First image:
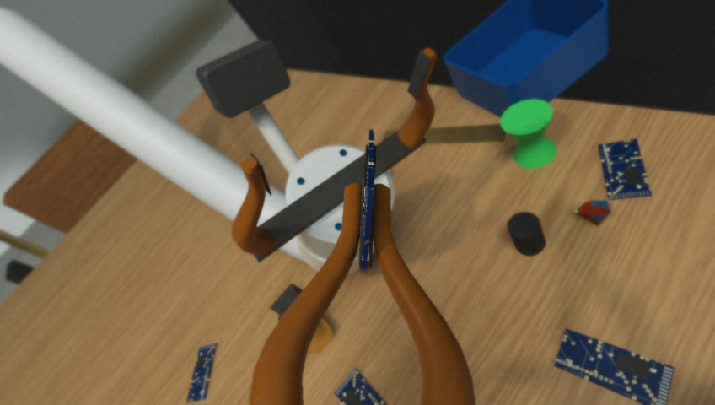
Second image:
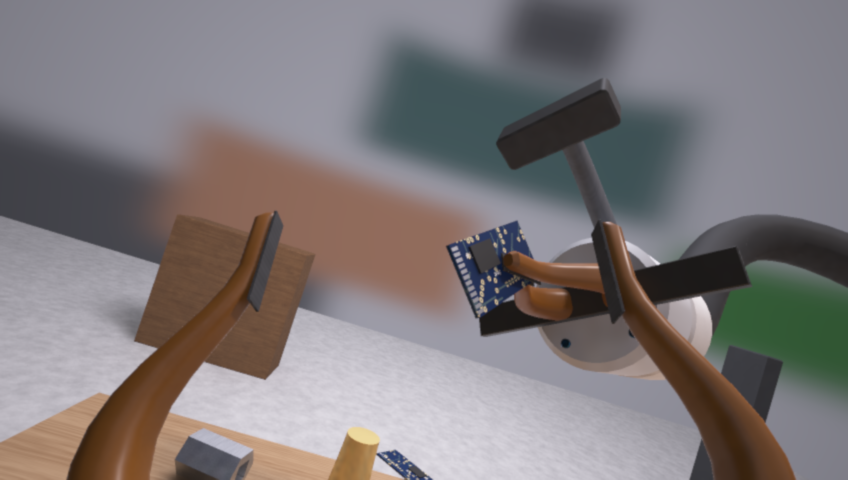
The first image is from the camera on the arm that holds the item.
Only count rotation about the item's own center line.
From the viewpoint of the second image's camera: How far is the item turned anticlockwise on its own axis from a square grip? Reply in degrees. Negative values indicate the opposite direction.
3

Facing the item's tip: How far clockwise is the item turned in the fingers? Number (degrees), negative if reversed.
-3

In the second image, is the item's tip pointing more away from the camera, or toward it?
toward
